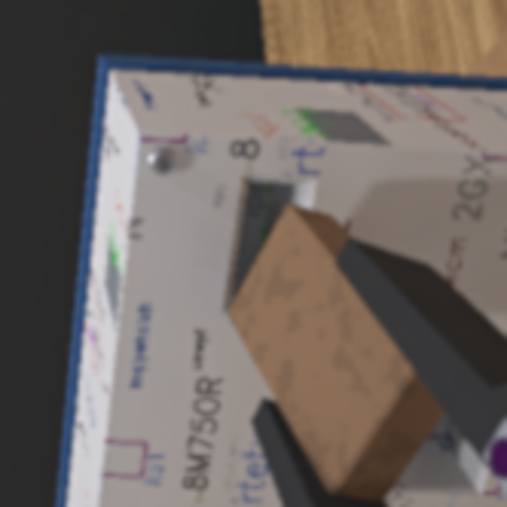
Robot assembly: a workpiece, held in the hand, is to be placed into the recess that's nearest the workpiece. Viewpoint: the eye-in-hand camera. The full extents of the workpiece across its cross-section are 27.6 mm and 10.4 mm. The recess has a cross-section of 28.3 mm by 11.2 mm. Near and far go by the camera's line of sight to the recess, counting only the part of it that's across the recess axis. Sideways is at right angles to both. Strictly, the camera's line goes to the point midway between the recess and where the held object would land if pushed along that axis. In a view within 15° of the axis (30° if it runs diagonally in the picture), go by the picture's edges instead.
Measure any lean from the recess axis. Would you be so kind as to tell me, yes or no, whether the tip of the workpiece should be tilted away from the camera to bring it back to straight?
Yes
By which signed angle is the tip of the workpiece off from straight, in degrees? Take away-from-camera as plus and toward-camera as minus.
-9°
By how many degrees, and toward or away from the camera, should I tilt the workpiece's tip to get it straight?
9 degrees, away from the camera.
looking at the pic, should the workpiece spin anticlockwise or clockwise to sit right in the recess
anticlockwise
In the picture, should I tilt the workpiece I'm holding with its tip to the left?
No
